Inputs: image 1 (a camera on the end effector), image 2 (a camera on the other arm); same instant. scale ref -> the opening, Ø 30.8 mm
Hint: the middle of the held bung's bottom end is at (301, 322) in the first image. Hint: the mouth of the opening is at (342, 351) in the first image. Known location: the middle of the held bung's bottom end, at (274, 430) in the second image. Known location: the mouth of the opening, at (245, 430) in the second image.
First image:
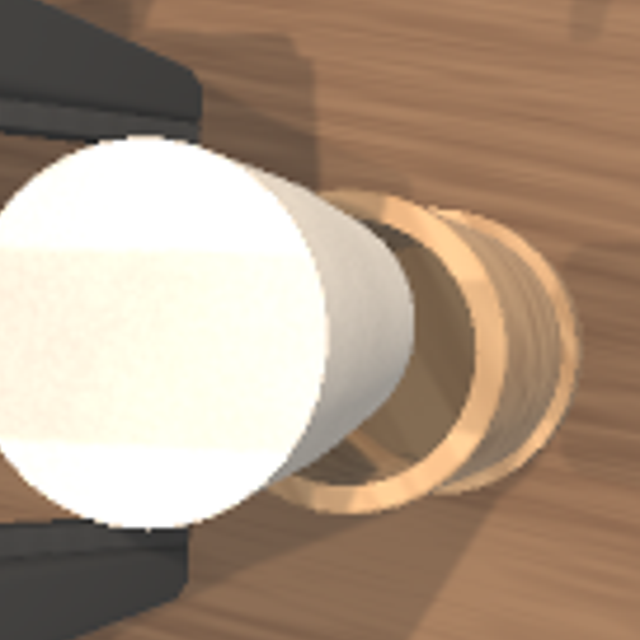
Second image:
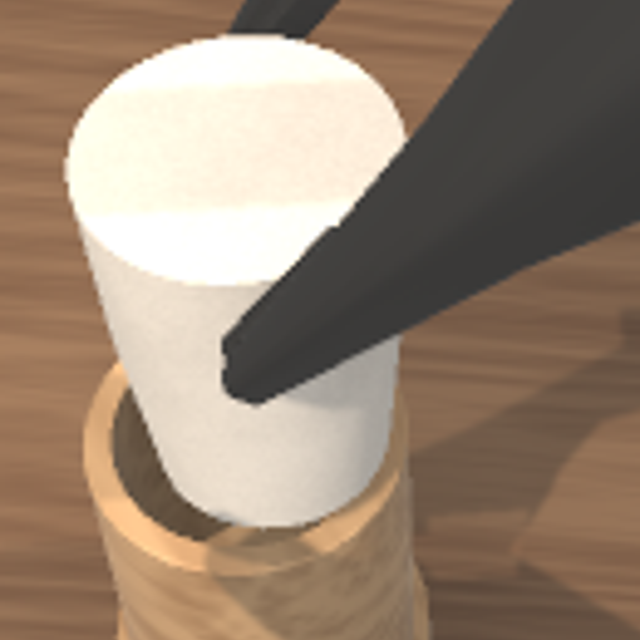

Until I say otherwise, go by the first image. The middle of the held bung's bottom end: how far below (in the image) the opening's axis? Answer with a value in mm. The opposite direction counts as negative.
-3.2

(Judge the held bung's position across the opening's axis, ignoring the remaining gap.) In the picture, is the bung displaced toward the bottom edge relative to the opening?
No

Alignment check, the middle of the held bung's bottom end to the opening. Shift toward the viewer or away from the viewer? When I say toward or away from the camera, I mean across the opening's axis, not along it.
Toward

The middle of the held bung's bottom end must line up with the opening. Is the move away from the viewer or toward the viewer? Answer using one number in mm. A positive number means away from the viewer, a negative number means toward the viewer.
-3.6
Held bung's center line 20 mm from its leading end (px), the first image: (241, 326)
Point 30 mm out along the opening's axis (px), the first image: (253, 352)
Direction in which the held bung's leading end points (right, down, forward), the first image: [0.28, -0.02, 0.96]
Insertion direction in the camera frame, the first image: [0.29, 0.02, 0.96]
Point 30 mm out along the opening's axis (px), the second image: (221, 269)
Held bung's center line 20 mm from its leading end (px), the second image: (258, 318)
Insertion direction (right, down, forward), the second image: [0.02, 0.60, 0.80]
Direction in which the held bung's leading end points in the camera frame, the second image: [0.04, 0.63, 0.77]
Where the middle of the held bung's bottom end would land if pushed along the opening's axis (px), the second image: (276, 452)
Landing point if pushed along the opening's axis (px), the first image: (313, 323)

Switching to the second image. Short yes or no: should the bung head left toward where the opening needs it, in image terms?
Yes
